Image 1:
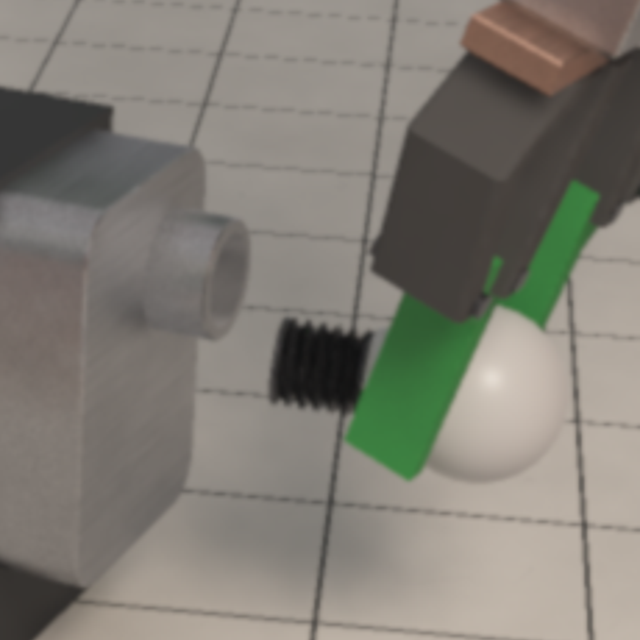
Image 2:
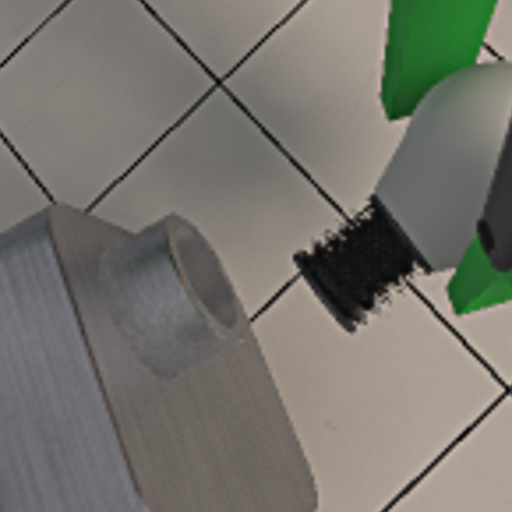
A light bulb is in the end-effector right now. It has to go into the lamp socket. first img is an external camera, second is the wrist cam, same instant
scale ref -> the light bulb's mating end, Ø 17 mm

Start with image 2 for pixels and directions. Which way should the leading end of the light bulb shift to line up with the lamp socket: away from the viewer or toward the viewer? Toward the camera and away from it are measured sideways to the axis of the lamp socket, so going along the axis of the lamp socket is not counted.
toward

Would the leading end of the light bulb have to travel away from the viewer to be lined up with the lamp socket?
no

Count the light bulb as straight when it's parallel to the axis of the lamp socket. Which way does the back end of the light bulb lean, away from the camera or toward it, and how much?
Away from the camera, 6 degrees.

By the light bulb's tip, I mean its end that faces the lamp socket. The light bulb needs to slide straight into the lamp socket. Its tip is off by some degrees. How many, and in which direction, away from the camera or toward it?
6 degrees, toward the camera.

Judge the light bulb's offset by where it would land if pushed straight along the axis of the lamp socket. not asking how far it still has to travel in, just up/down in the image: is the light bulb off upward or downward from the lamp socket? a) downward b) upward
a

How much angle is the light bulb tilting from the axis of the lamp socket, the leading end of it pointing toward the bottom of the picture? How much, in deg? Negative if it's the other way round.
9
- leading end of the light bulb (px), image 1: [277, 359]
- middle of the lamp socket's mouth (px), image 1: [228, 279]
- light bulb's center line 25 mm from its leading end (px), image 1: [413, 383]
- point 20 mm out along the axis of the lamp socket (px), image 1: [329, 299]
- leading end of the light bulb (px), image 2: [321, 294]
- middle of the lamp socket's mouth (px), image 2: [207, 277]
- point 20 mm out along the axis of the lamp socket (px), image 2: [317, 218]
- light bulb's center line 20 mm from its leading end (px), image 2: [418, 221]
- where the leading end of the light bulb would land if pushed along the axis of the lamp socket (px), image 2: [250, 332]
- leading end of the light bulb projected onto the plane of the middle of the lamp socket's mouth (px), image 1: [208, 345]
